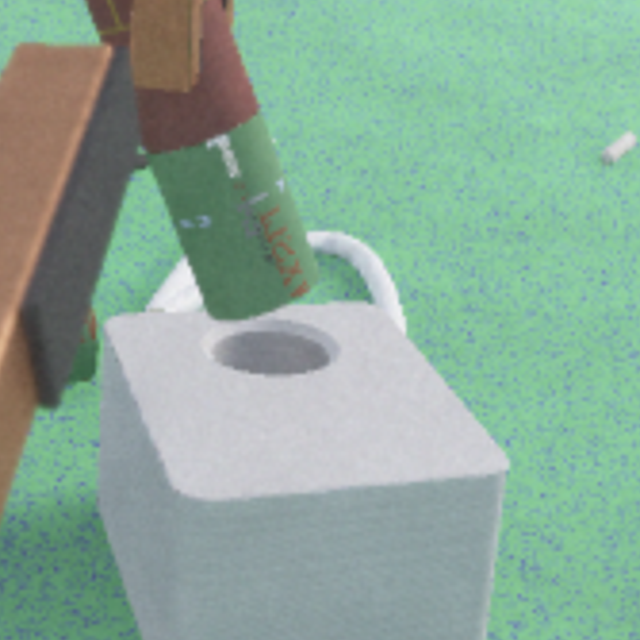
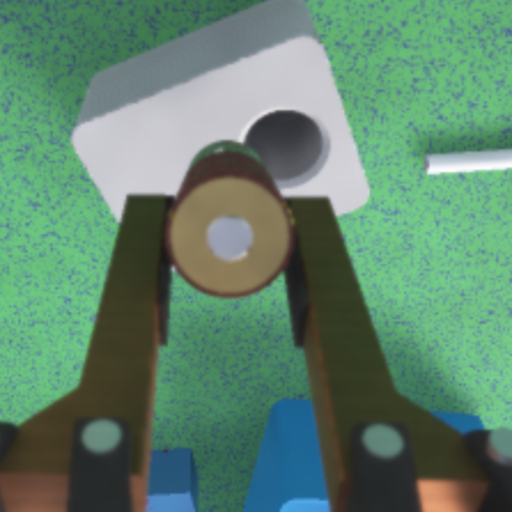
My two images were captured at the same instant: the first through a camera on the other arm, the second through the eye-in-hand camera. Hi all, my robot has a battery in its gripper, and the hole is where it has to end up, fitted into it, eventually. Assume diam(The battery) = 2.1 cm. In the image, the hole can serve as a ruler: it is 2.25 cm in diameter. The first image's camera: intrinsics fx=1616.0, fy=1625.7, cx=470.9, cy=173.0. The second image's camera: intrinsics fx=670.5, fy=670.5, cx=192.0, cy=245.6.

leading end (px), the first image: x=265, y=294
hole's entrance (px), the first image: x=271, y=345
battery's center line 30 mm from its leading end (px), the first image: x=205, y=139
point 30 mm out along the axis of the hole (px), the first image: x=282, y=195
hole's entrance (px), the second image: x=283, y=149
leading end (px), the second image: x=226, y=180
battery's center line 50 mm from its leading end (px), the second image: x=228, y=214
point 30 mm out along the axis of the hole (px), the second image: x=294, y=207
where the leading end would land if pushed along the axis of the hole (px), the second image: x=225, y=149
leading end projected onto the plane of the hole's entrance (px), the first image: x=258, y=382
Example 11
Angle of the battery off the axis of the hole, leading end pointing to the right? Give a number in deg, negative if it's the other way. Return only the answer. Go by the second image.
-2
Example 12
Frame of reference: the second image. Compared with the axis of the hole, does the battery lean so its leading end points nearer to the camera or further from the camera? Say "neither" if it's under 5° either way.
further
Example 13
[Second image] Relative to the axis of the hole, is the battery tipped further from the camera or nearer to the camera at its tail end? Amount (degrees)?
nearer, 23°
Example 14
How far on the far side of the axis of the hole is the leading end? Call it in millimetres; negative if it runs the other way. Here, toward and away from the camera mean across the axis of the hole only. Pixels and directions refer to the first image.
-16.4
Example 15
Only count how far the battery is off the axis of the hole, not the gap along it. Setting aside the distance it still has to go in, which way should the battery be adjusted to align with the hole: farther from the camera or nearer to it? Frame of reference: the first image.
Farther
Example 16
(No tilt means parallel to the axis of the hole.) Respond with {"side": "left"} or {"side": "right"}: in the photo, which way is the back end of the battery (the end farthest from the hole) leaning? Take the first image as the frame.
{"side": "left"}
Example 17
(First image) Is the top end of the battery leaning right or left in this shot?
Left.
